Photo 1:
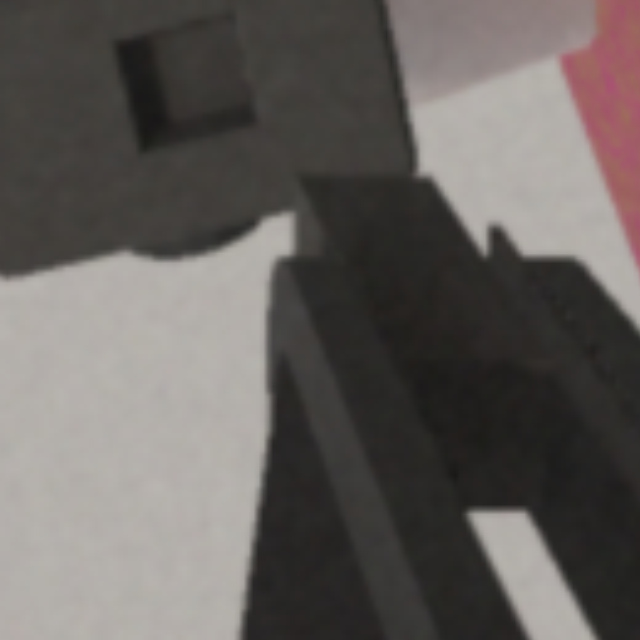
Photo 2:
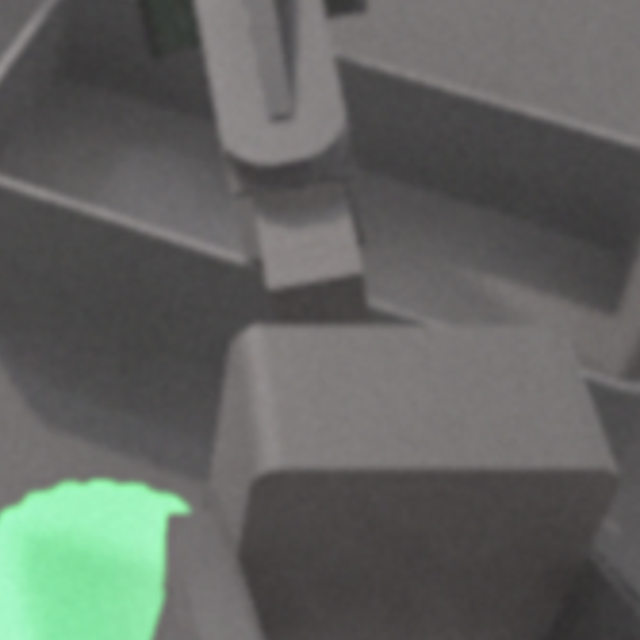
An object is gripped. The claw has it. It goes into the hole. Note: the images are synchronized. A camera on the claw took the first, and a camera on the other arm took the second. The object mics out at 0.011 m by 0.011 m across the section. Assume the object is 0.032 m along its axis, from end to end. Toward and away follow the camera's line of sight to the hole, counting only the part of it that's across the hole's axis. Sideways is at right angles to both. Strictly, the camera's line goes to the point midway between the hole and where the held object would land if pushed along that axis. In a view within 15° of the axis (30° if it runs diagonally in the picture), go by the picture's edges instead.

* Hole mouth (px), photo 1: [189, 85]
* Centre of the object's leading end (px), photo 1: [359, 237]
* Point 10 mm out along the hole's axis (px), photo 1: [201, 119]
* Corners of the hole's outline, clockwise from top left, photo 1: [116, 44], [234, 14], [260, 125], [144, 154]
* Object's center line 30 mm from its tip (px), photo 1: [455, 421]
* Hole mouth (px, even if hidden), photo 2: [335, 489]
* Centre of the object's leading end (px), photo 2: [320, 312]
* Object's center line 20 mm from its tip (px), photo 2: [297, 198]
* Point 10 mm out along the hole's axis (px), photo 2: [320, 408]
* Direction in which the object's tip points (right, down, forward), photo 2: [0.00, 0.71, -0.70]
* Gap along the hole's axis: 32.3 mm
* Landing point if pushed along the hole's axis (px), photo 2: [367, 544]
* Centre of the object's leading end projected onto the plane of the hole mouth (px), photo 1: [291, 105]

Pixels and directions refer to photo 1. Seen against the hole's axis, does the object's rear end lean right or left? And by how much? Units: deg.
0°

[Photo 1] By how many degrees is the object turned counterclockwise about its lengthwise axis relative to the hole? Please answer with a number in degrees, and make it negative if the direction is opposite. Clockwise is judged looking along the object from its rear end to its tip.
-15

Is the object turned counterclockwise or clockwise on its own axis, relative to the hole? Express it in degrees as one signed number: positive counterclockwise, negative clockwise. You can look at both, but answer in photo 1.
-15

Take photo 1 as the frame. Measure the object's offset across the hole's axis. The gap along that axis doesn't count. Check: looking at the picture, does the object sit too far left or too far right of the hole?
Too far right

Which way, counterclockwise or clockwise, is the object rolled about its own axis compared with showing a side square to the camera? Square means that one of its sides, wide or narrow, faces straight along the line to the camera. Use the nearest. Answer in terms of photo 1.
Clockwise

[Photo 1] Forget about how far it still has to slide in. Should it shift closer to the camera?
Yes

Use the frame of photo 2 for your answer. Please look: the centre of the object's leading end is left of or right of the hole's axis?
Right

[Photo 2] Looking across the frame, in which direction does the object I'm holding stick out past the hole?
To the right.
